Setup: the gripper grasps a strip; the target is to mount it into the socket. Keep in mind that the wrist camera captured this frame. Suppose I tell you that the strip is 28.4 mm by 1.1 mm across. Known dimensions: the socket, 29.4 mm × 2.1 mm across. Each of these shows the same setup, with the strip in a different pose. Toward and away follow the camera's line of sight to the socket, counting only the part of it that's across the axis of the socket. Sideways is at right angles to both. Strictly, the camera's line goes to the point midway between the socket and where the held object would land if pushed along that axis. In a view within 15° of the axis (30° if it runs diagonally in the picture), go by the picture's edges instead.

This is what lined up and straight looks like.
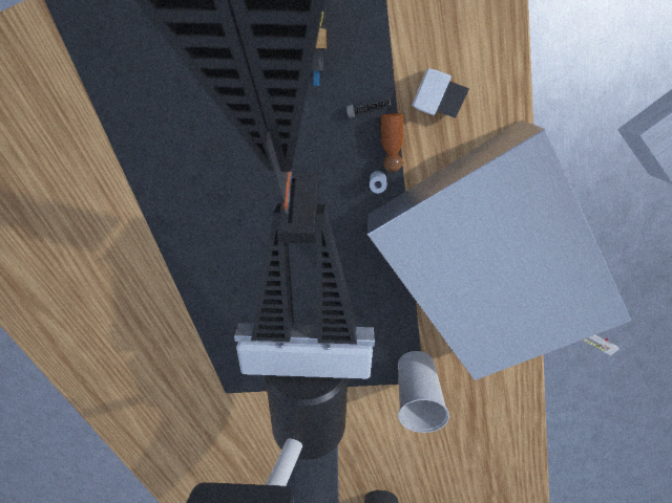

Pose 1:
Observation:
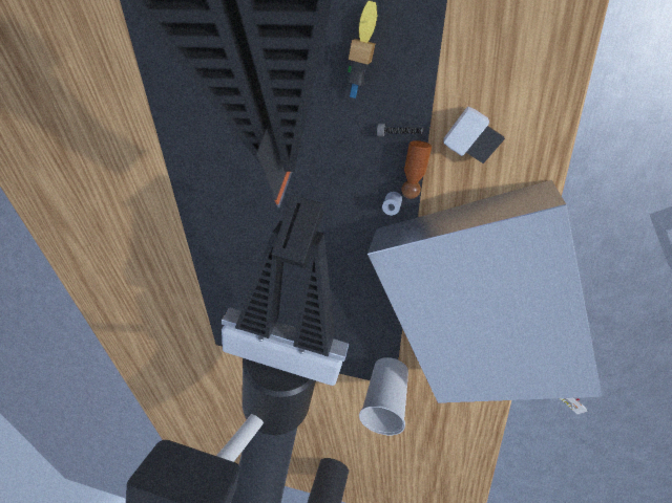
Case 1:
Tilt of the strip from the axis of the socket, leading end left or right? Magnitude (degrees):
left, 1°
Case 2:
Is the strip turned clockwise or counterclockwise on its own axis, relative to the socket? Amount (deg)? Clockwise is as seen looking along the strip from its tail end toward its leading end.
0°
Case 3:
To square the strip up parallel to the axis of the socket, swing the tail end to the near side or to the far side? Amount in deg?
far side, 1°
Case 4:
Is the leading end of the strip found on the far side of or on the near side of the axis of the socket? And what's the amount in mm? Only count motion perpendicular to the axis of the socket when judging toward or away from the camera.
far side, 15.5 mm
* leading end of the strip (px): [286, 183]
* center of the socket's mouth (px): [291, 224]
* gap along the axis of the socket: 22.1 mm

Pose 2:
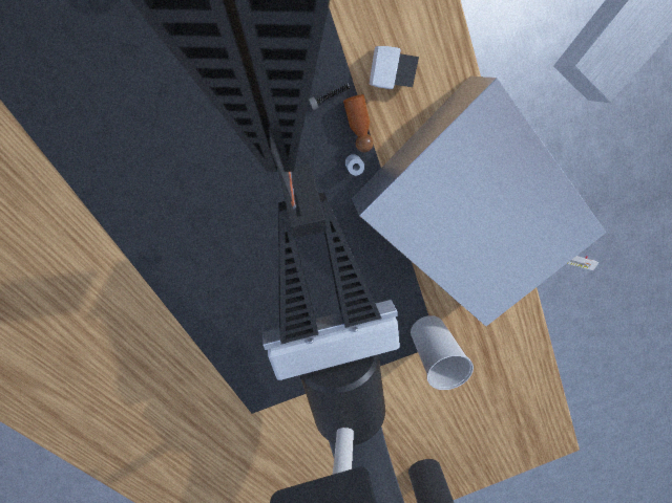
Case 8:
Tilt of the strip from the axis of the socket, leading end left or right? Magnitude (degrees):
right, 3°
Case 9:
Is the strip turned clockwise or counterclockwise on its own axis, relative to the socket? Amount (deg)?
clockwise, 6°
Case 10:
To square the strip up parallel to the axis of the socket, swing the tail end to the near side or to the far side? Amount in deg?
far side, 5°
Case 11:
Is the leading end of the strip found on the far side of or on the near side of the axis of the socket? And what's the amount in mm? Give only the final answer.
near side, 2.3 mm
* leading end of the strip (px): [291, 185]
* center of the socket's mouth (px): [293, 194]
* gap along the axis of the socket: 13.8 mm

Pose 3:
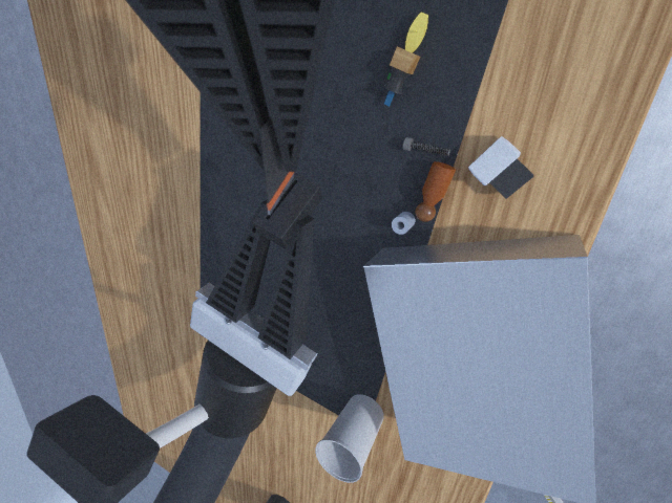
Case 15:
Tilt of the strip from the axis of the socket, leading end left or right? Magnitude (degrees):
left, 9°
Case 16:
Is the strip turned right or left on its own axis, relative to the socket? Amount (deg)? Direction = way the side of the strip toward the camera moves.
right, 9°
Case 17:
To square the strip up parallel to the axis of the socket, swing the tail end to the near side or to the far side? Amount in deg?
near side, 6°
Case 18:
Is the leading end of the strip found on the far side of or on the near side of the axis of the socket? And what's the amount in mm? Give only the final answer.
near side, 3.5 mm
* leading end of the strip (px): [281, 195]
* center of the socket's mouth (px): [281, 198]
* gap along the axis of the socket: 9.5 mm

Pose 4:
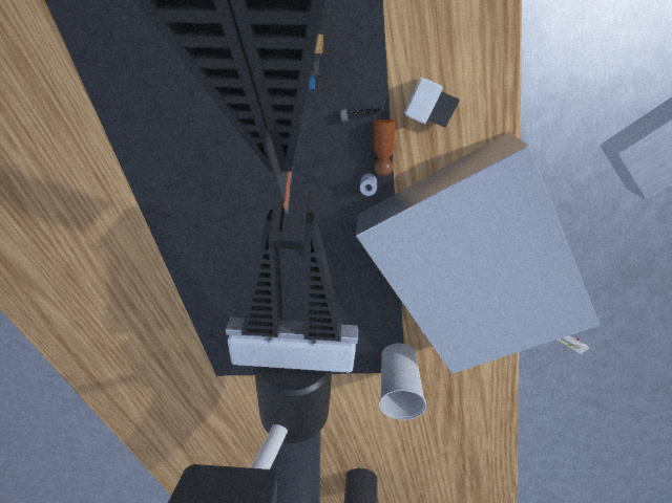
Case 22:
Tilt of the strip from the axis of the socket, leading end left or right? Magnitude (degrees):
right, 1°
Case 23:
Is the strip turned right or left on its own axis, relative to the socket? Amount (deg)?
right, 1°
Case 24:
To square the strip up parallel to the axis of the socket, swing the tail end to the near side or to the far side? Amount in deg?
near side, 4°
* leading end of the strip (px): [289, 189]
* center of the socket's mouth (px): [282, 208]
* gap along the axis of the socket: 22.3 mm

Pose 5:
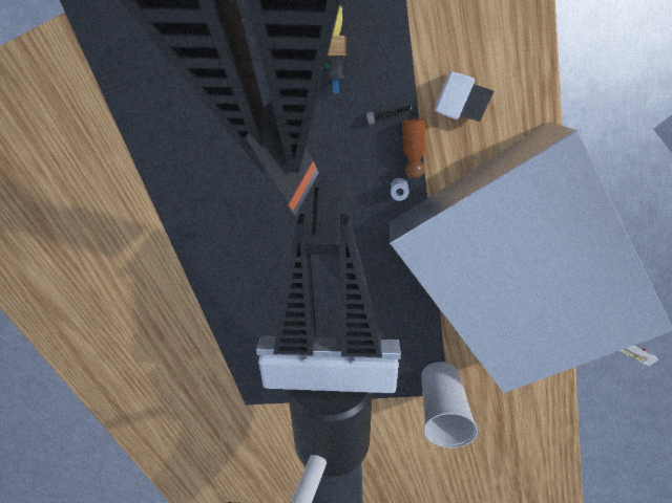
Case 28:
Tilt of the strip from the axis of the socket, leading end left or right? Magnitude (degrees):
right, 9°
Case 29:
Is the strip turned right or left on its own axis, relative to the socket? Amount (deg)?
left, 22°
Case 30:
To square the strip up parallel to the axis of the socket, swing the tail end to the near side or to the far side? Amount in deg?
near side, 7°
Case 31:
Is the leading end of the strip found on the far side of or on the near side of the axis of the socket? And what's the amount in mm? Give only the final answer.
far side, 5.8 mm
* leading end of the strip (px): [306, 193]
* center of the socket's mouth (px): [314, 210]
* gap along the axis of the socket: 9.5 mm

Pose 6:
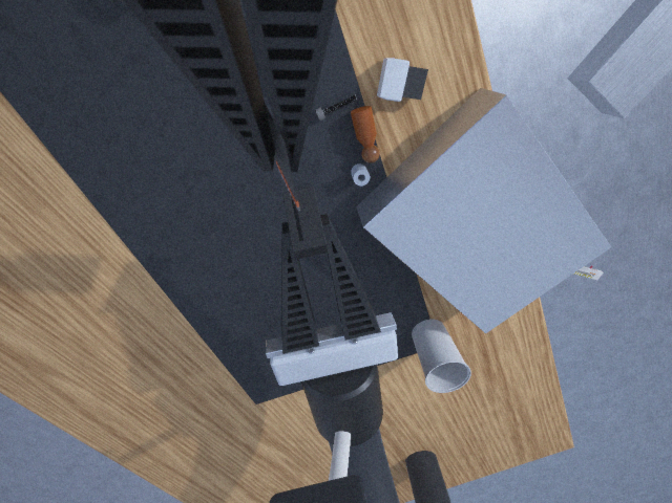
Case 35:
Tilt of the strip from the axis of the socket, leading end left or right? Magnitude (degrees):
left, 2°
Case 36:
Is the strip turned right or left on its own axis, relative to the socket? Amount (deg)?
right, 13°
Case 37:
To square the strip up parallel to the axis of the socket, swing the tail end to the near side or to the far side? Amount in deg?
near side, 3°
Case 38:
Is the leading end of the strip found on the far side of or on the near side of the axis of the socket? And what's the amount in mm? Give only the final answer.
far side, 7.3 mm
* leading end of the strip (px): [289, 189]
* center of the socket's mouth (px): [296, 217]
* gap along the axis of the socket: 22.2 mm

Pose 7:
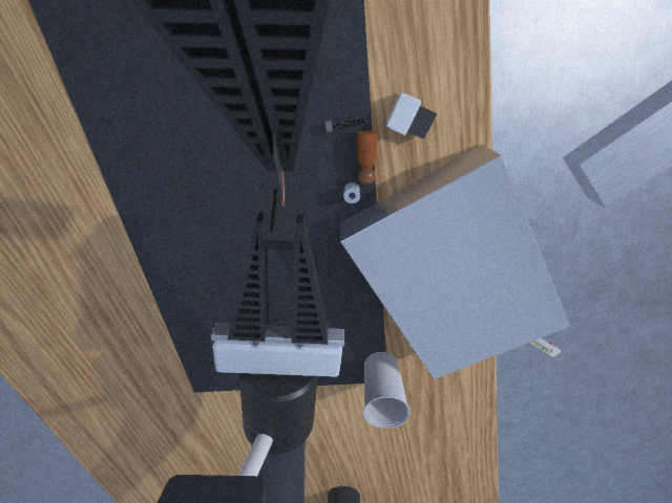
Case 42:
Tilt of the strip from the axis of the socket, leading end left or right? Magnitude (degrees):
right, 2°
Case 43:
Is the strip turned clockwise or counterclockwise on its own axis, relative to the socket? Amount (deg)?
counterclockwise, 6°
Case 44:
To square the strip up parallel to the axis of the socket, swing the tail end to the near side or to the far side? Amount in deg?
far side, 10°
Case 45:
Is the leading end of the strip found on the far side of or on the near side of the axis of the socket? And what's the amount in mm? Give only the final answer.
far side, 0.9 mm
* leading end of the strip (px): [283, 181]
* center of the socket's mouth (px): [273, 209]
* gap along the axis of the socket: 28.7 mm
